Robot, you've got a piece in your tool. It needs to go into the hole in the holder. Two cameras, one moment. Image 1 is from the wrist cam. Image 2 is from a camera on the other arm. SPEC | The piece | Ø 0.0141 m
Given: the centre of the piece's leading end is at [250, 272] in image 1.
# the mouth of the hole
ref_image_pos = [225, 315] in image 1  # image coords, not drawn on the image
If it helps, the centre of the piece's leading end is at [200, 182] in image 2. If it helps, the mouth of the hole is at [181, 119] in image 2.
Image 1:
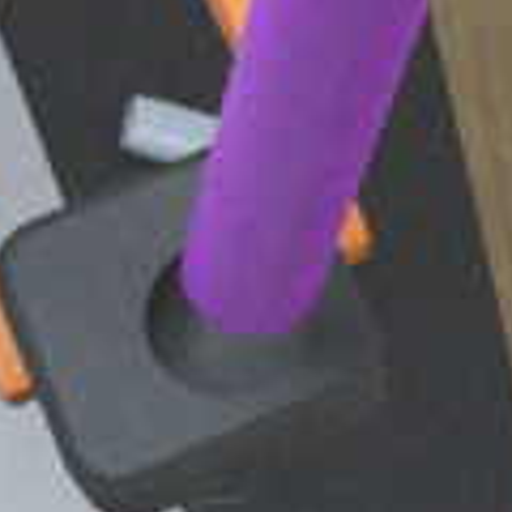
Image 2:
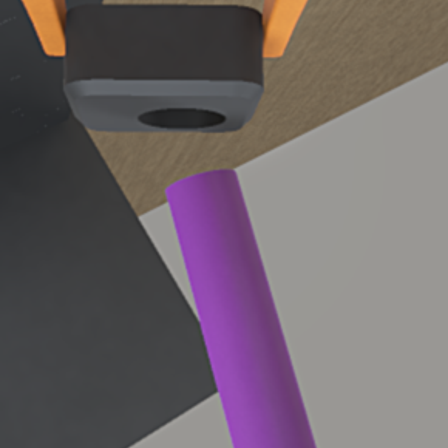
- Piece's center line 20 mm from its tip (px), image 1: [280, 179]
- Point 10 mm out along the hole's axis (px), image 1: [218, 291]
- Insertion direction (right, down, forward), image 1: [-0.01, 0.35, 0.94]
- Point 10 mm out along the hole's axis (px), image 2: [181, 169]
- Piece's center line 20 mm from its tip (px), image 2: [229, 283]
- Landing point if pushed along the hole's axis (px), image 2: [200, 119]
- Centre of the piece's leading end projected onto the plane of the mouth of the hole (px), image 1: [257, 303]
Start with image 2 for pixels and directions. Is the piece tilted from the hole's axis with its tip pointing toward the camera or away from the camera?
Away
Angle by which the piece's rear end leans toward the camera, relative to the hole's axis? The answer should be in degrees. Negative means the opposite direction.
5
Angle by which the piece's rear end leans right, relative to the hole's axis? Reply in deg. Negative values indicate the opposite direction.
15
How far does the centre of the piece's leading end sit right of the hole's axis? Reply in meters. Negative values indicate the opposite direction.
0.0037
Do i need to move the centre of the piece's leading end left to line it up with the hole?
Yes
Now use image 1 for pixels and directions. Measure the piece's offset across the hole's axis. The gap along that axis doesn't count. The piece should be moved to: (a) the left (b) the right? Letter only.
a
